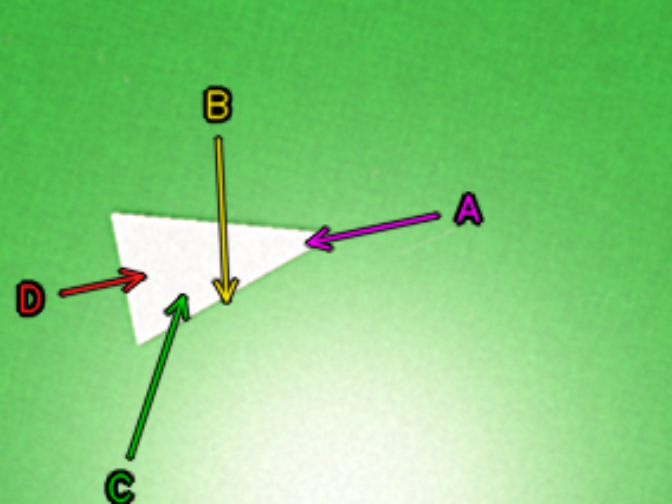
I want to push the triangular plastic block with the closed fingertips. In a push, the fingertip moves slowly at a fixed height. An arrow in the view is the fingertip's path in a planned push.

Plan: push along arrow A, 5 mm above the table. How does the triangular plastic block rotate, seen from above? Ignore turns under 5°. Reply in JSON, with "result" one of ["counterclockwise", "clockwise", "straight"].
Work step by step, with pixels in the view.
The push goes from (436, 215) to (309, 242).
In the view, it goes mostly left.
The center of mass is at (195, 266).
The push's line passes through the center of mass.
Pushing left, through the center of mass, slides it with almost no turn.
Answer: {"result": "straight"}
